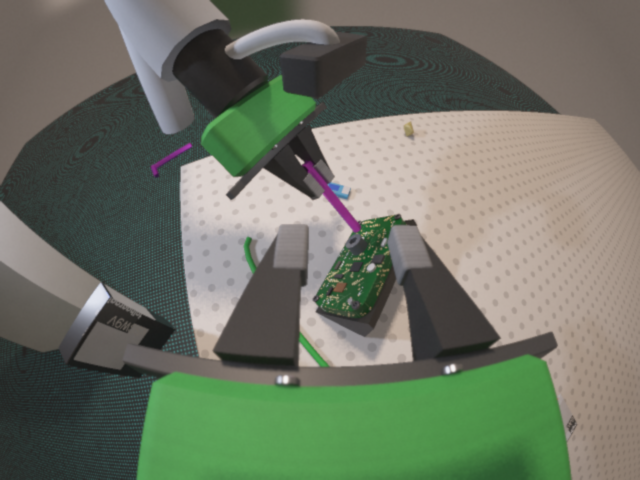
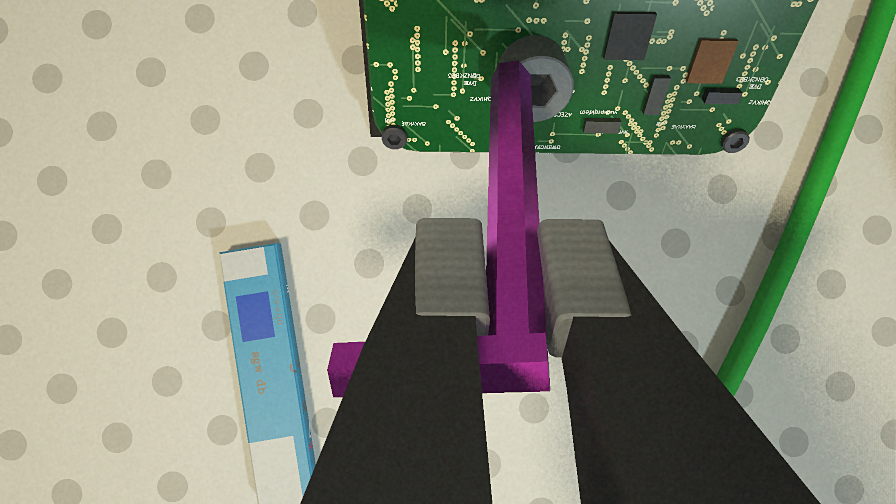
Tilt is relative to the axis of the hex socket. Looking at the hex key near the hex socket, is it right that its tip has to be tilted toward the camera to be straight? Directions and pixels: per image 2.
No
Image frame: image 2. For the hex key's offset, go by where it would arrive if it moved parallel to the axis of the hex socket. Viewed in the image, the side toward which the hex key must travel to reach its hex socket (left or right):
Right
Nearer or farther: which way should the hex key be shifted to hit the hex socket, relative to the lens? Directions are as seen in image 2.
Farther
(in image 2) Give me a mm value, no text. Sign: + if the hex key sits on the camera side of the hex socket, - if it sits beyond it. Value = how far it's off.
8.1
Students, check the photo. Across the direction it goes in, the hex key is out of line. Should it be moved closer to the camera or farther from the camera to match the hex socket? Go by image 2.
Farther
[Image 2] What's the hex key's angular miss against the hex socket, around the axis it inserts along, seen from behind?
12 degrees counterclockwise
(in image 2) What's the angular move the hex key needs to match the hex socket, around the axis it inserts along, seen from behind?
12 degrees clockwise
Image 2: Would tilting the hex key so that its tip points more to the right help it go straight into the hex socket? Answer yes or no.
no
